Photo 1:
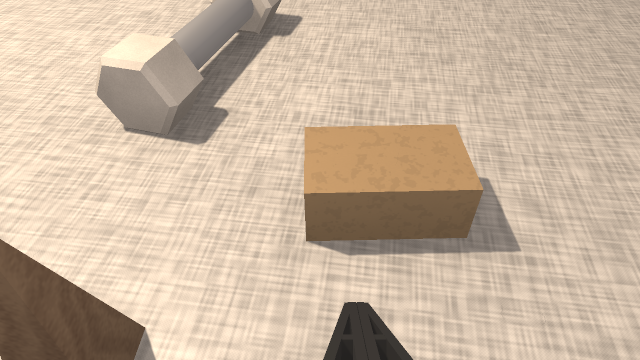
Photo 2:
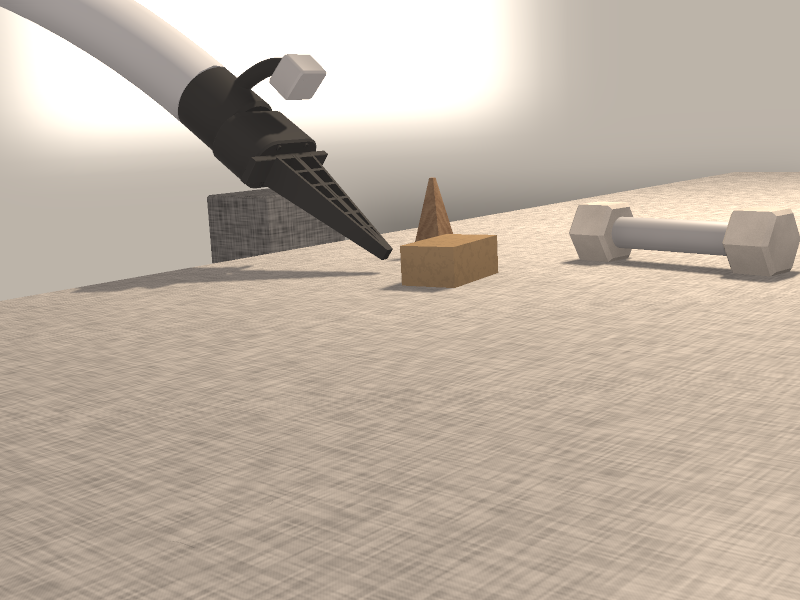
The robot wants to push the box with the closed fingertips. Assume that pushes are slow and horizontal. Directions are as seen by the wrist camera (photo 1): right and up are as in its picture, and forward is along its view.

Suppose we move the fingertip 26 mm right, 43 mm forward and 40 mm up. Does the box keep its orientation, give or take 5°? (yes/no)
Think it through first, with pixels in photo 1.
The push goes from (356, 316) to (408, 191).
In photo 1, it goes mostly up.
The center of mass is at (383, 180).
The push's line passes right of the center of mass.
Pushing up, right of the center of mass, turns it counterclockwise.
Answer: no

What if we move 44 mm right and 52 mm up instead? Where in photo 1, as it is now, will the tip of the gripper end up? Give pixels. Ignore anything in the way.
(490, 158)

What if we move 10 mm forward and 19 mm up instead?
(353, 251)

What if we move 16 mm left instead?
(307, 316)
